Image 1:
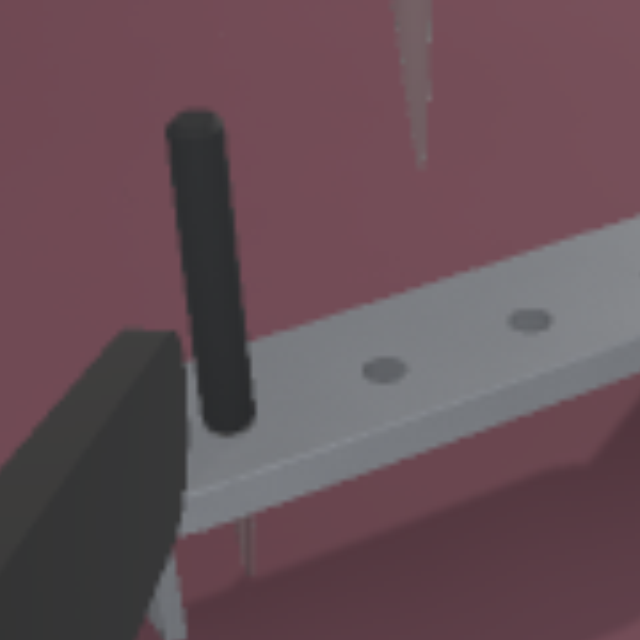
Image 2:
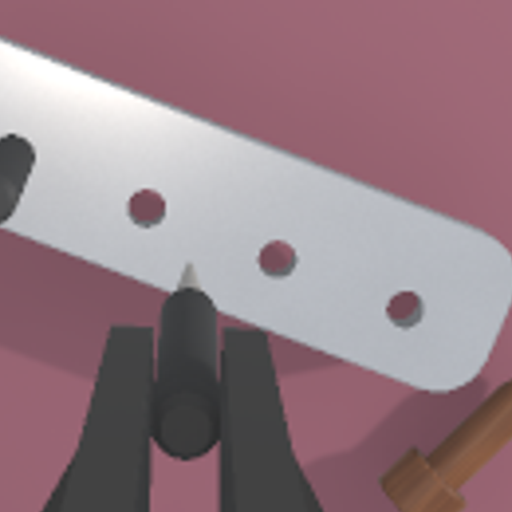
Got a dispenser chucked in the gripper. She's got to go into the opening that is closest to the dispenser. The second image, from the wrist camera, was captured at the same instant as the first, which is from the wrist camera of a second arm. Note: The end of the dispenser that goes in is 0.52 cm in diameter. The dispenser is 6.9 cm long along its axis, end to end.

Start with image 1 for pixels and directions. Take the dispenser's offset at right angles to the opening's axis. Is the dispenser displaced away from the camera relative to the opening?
Yes
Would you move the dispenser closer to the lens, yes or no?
Yes
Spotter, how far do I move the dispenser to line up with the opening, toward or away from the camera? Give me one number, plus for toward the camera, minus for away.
+1.9 mm
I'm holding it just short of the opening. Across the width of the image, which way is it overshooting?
To the right.
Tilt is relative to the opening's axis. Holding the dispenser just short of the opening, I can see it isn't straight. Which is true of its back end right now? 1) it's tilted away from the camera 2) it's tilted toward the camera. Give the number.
2
